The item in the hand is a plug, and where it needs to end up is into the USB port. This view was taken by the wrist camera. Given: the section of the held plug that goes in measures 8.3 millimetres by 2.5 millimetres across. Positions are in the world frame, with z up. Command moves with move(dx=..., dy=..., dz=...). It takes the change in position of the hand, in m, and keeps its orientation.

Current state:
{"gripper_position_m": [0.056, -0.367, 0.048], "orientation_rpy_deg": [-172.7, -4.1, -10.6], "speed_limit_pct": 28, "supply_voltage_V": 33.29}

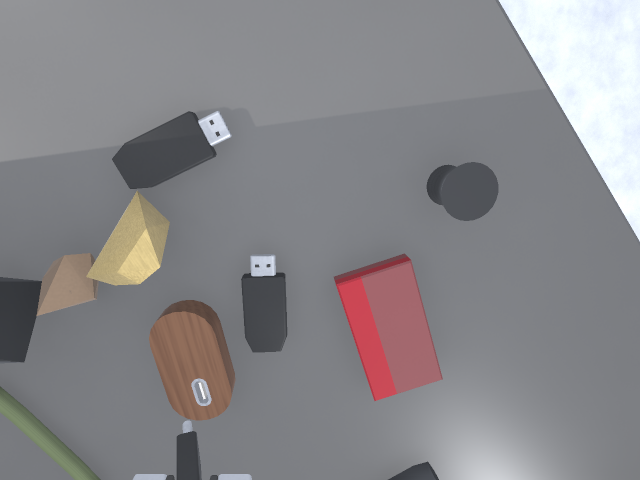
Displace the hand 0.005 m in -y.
move(dx=0.000, dy=-0.005, dz=0.000)
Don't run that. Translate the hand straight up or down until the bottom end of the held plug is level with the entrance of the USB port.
move(dx=0.000, dy=0.000, dz=-0.018)
